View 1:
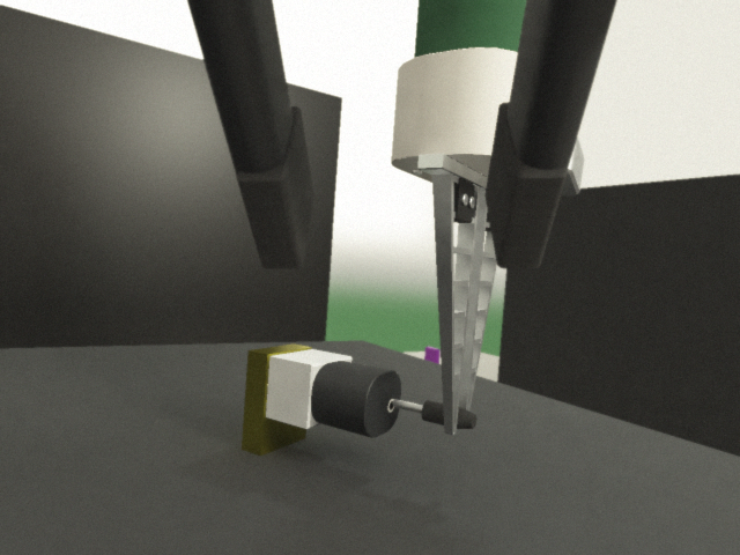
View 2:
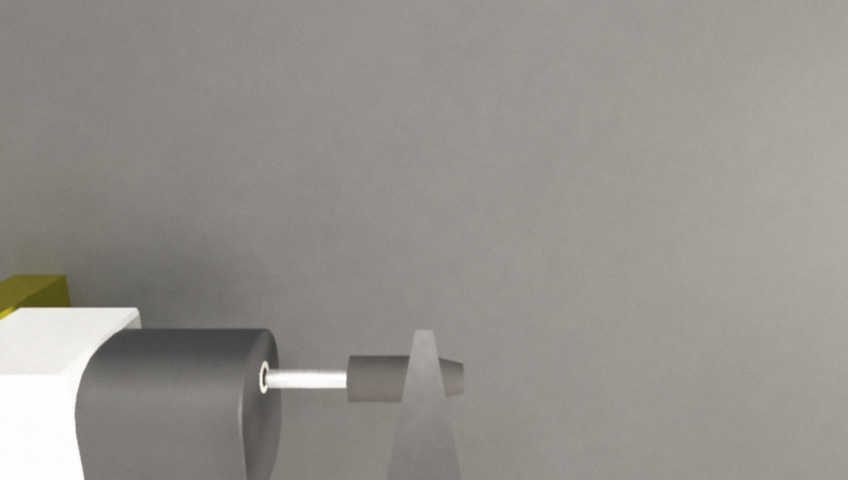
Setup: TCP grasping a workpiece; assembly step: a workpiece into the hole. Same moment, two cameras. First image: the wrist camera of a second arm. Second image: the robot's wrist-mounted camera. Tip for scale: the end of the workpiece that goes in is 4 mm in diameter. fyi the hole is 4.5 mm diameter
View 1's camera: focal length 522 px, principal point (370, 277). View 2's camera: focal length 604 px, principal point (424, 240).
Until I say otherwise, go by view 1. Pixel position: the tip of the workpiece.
(393, 402)
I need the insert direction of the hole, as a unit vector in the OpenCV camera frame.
[-0.85, -0.08, 0.52]
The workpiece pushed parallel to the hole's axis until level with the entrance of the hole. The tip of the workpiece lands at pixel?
(392, 402)
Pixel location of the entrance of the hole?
(391, 405)
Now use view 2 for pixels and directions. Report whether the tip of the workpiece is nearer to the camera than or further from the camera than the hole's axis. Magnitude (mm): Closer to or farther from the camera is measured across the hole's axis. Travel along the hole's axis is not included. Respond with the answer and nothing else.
1.5 mm nearer
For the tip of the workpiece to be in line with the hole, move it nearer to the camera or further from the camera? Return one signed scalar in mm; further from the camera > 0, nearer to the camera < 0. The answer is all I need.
1.5
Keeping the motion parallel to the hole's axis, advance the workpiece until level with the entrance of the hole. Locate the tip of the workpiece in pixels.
(262, 378)
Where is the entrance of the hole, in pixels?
(264, 377)
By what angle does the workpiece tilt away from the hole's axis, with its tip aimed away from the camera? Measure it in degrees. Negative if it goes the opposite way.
0
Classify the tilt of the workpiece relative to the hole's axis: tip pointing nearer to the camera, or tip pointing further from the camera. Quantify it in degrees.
0 degrees
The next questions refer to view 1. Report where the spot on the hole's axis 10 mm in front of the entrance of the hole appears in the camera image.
(408, 409)
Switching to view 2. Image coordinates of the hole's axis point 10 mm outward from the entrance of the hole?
(309, 377)
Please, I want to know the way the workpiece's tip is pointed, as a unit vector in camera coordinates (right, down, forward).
[-1.00, 0.00, 0.00]
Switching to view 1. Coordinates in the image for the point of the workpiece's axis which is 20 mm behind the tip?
(429, 411)
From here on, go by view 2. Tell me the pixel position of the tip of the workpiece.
(267, 378)
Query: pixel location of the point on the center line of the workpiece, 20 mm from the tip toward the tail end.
(359, 378)
